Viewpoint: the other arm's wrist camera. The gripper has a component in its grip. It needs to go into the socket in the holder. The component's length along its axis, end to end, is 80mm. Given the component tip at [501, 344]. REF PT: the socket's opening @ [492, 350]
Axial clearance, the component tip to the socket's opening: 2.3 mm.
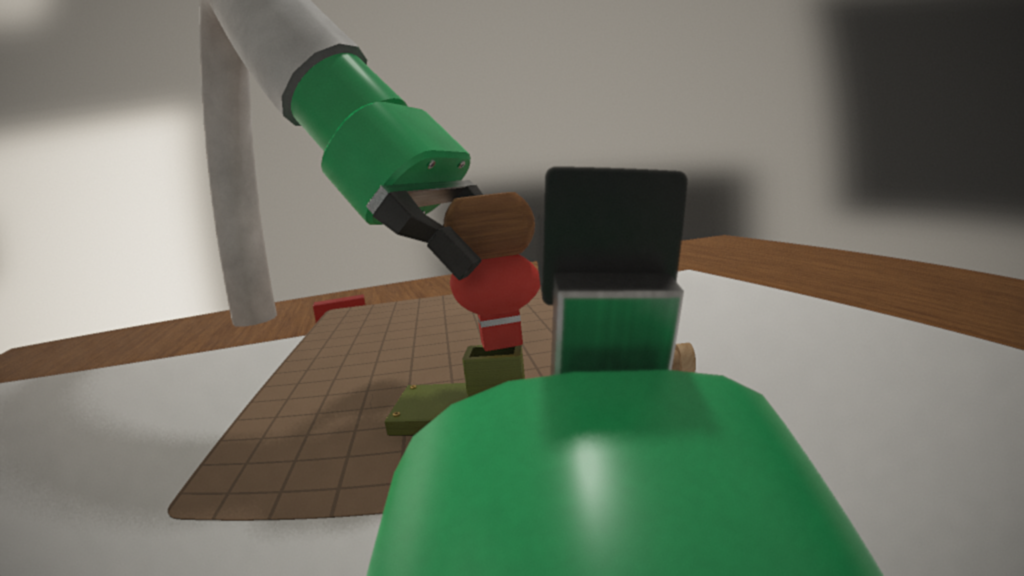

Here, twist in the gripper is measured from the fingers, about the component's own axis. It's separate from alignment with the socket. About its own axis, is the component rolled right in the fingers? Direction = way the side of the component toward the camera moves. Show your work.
Across its tip, its midline runs from [483, 347] to [519, 341]
Square in the fingers, that would run from [485, 344] to [519, 344]
So it's rolled about 31° right
Answer: Yes

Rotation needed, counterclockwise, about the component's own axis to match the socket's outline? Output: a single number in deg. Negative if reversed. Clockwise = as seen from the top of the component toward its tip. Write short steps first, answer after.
Across its tip, its midline runs from [483, 347] to [519, 341]
Matched to the socket, that would run from [483, 345] to [520, 342]
So it's rolled about 15° counterclockwise
Answer: -15

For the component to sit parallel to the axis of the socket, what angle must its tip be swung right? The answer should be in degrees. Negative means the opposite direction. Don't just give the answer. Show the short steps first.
Tip at [501, 344]
50 mm back along its center line: [490, 253]
If it were straight, that would be at [492, 253]
The difference has a component of 1.5 px left
At about 1.92 px/mm, that's 1.5 / 1.92 = 0.8 mm
Its top leans asin(0.8 / 50) = 1° that way, so its tip points right
Answer: -1

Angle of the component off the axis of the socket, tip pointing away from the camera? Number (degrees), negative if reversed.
1
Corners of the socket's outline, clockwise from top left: [473, 347], [515, 344], [514, 354], [468, 357]
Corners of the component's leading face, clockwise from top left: [482, 343], [517, 338], [522, 344], [485, 351]
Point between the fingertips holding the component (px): [492, 260]
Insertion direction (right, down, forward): [0.09, 0.97, 0.20]
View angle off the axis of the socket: 71°
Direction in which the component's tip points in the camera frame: [0.11, 0.97, 0.22]
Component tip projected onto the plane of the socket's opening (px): [502, 348]
